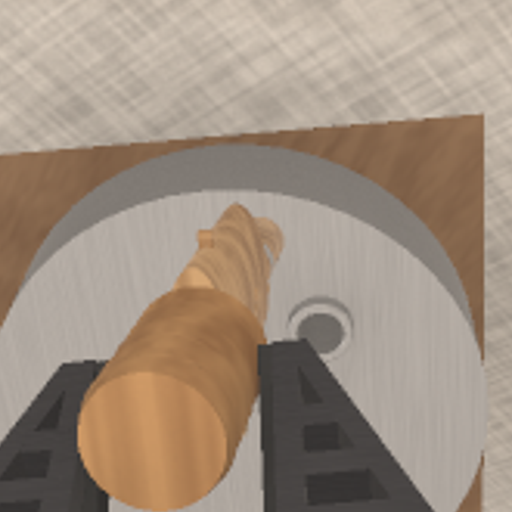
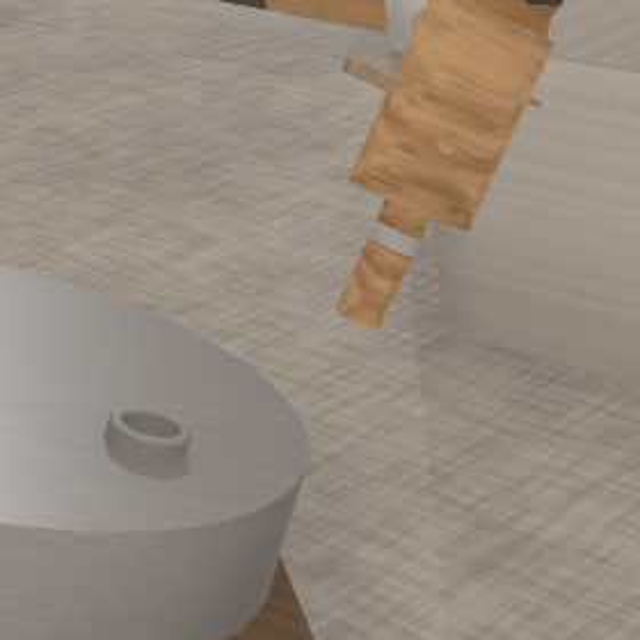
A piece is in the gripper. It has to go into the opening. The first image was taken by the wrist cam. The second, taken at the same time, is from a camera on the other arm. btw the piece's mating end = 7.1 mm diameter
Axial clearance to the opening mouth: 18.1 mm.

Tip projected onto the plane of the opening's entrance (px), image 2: (324, 431)
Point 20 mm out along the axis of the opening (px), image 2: (186, 290)
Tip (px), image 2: (358, 319)
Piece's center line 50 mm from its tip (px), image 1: (196, 360)
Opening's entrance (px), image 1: (320, 334)
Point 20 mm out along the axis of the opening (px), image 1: (321, 396)
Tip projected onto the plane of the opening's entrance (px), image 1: (264, 192)
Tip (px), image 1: (260, 239)
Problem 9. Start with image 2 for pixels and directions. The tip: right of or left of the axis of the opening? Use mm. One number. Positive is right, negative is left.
23.5
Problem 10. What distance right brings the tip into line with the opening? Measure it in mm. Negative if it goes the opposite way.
-23.5
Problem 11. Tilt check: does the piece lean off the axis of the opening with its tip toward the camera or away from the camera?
Toward
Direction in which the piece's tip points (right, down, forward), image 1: [0.16, -0.38, 0.91]
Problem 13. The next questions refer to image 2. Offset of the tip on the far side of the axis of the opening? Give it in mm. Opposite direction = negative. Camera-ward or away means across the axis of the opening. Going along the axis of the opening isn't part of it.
14.3
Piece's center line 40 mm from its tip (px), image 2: (473, 64)
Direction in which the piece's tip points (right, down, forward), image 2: [-0.43, 0.88, 0.17]
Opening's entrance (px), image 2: (151, 423)
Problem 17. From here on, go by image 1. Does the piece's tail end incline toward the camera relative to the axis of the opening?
Yes
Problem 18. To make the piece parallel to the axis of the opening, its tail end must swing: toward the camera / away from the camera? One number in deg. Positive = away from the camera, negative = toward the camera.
9
